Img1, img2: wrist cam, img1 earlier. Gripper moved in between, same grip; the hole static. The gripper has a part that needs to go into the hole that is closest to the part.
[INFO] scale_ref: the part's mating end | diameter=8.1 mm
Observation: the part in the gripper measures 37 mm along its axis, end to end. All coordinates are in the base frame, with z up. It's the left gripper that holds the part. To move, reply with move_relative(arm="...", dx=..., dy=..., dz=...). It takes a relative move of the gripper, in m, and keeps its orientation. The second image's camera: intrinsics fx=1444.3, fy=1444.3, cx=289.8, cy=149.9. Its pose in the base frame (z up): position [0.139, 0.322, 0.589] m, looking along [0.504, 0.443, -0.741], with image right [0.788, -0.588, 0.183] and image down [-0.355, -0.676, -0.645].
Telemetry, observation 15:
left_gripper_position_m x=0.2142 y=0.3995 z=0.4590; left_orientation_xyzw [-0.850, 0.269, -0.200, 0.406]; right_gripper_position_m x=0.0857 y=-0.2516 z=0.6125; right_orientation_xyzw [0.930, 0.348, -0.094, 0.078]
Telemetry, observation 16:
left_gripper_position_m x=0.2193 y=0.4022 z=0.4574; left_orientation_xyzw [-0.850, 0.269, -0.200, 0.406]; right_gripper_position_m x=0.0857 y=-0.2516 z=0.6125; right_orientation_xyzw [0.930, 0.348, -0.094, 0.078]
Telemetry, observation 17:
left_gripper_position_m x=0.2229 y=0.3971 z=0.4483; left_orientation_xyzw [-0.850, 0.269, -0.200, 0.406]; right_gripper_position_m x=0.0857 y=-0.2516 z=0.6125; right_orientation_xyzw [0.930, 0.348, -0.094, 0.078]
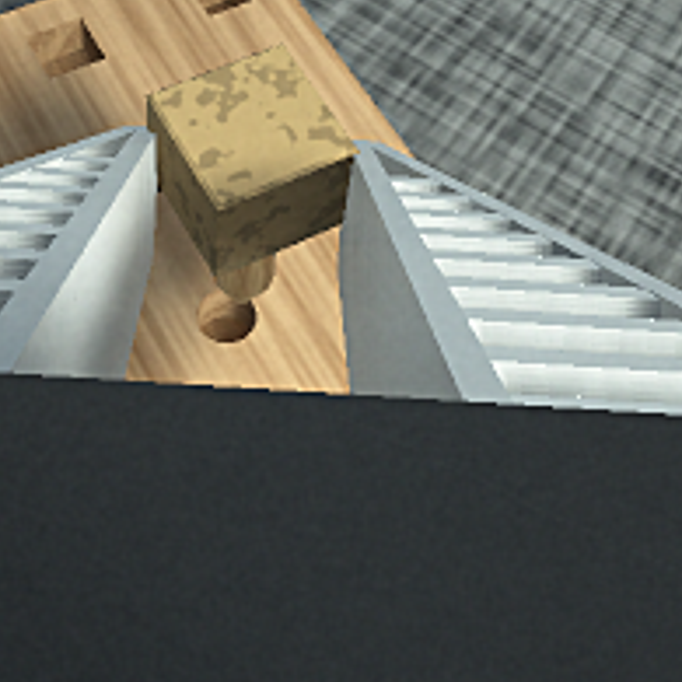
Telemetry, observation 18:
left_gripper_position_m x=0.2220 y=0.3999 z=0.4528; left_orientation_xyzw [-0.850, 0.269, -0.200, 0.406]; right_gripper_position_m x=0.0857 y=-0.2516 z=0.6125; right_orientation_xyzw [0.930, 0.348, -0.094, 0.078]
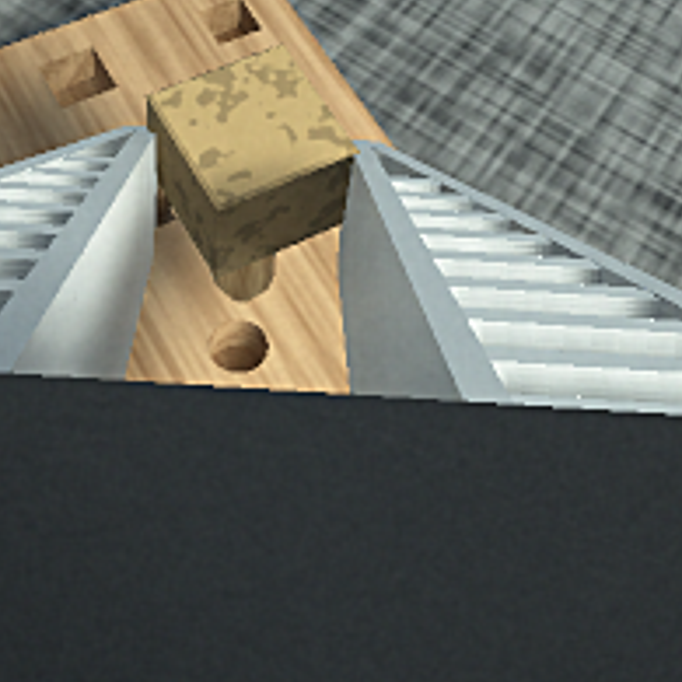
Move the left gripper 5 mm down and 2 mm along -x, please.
move_relative(arm="left", dx=-0.0020, dy=0.0000, dz=-0.0050)
